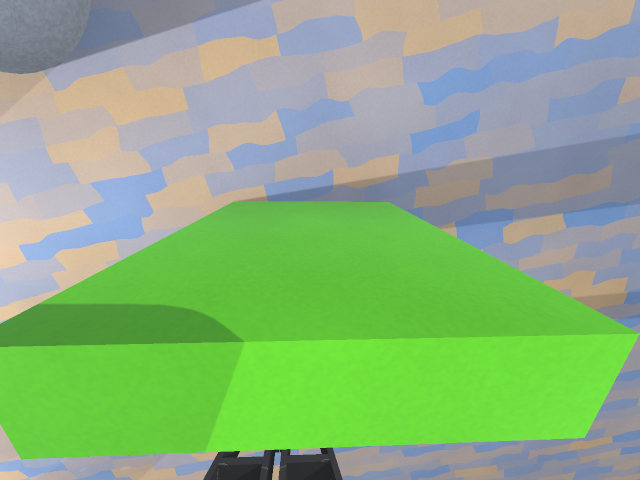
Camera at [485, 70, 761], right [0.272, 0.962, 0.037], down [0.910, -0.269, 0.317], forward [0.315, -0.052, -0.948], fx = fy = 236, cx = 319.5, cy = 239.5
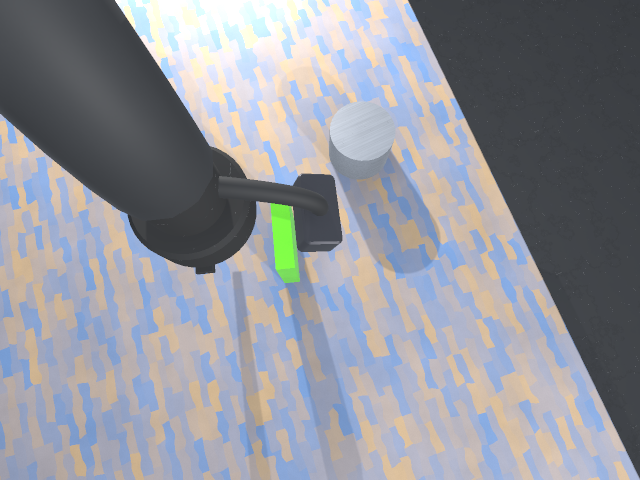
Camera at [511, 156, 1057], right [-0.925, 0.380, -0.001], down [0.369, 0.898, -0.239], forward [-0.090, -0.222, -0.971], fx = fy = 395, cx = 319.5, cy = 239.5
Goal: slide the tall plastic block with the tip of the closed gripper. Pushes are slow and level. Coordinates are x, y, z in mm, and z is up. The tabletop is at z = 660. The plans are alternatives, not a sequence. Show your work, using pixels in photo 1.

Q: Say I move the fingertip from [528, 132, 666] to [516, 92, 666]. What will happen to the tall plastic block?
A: Center of mass: [312, 254]
Path: [480, 222] to [382, 222]
The line of the push goes through the center of mass.
That leaves almost no lever to turn it.
Answer: It slides along with almost no turn.

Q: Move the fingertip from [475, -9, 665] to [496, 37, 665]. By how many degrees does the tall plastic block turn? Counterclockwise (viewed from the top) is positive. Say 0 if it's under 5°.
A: Center of mass: [312, 254]
Path: [108, 194] to [241, 212]
The line of the push goes through the center of mass.
That leaves almost no lever to turn it.
Answer: 0

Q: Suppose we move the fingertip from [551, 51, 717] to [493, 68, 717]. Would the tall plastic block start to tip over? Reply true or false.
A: Center of mass: [312, 254]
Path: [313, 431] to [313, 207]
The push is 57 mm up, and the edge of the base is 8 mm past the center of mass.
Tipping takes table friction over about 0.1, and most tables have more.
Answer: true

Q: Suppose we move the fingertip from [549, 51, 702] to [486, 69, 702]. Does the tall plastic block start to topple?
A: Center of mass: [312, 254]
Path: [309, 378] to [307, 168]
The push is 42 mm up, and the edge of the base is 8 mm past the center of mass.
Tipping takes table friction over about 0.2, and most tables have more.
Answer: Yes.

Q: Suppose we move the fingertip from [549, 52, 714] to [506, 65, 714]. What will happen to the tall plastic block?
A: Center of mass: [312, 254]
Path: [315, 414] to [316, 265]
The push is 54 mm up, and the edge of the base is 8 mm past the center of mass.
Tipping takes table friction over about 0.1, and most tables have more.
Answer: It starts to tip over.
